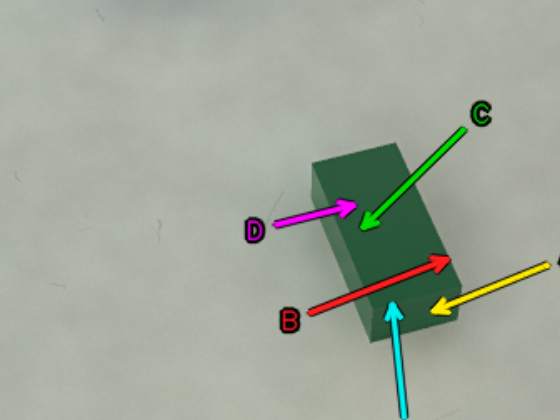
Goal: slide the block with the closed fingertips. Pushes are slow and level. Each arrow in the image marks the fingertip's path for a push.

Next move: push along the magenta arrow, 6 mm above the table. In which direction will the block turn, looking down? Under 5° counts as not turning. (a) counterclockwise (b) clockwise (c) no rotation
b
